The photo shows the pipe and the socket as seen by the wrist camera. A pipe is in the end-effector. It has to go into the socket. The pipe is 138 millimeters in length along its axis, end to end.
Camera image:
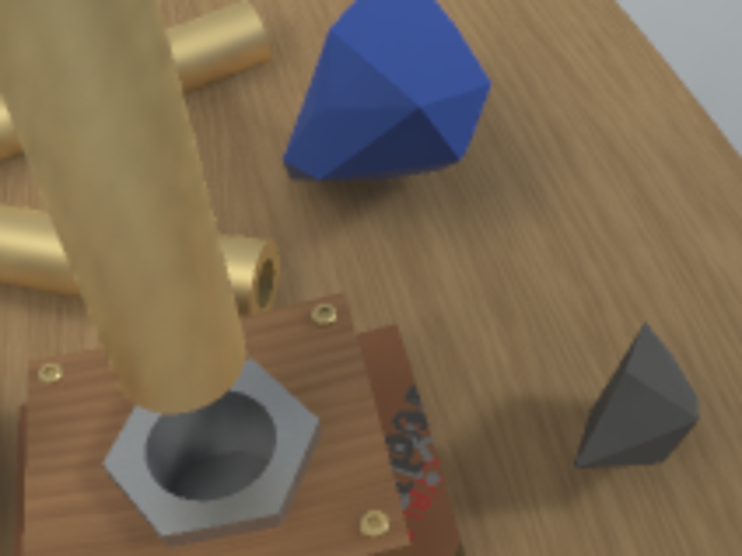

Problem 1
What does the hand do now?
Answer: Shift the pipe 2.1 mm towards the camera. Then push it straight in.
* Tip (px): (179, 358)
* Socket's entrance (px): (210, 443)
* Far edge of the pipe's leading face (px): (163, 311)
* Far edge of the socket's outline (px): (193, 394)
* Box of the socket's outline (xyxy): [145, 390, 276, 500]
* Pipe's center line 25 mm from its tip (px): (150, 267)
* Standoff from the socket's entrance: 26.5 mm
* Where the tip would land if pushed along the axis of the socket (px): (206, 435)
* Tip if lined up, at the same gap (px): (183, 367)
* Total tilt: 0.8°
